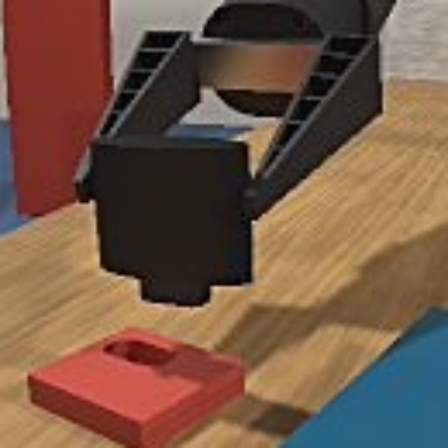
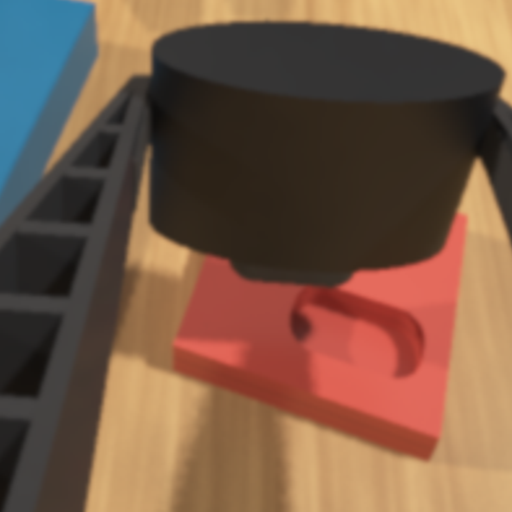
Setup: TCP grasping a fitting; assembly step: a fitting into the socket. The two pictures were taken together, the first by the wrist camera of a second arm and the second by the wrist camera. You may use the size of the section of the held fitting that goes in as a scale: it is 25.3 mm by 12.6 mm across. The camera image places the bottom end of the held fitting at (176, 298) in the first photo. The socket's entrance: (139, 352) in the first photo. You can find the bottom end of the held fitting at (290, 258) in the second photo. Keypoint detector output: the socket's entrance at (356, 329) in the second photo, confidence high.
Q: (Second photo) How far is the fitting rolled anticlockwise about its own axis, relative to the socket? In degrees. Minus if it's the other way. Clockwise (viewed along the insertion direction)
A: +15
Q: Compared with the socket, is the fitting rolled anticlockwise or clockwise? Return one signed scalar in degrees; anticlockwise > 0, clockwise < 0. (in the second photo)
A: +15
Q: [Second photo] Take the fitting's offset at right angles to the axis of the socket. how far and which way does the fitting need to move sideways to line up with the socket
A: 16 mm right
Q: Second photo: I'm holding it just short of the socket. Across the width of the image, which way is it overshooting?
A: To the left.
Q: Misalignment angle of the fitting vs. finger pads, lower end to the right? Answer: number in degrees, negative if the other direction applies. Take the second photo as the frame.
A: -1
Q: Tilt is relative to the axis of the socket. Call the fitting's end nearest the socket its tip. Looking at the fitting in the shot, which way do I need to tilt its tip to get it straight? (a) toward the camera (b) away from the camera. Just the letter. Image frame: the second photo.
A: b
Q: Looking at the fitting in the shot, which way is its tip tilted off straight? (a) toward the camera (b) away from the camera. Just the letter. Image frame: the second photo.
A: a
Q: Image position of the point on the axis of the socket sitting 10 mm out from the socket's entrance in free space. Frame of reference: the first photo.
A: (137, 327)
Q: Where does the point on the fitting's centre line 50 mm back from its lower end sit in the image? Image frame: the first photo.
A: (166, 157)
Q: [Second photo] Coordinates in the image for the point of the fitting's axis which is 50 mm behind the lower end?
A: (323, 82)
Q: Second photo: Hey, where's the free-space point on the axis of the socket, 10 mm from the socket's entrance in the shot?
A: (363, 305)
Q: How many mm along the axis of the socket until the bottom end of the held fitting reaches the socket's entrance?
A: 24 mm
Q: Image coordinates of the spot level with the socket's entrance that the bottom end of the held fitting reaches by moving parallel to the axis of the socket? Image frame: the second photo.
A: (280, 318)
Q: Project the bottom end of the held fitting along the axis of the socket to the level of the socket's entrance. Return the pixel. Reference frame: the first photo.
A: (178, 360)
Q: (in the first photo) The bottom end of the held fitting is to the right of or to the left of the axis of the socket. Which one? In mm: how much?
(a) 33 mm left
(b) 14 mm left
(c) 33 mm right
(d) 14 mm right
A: d
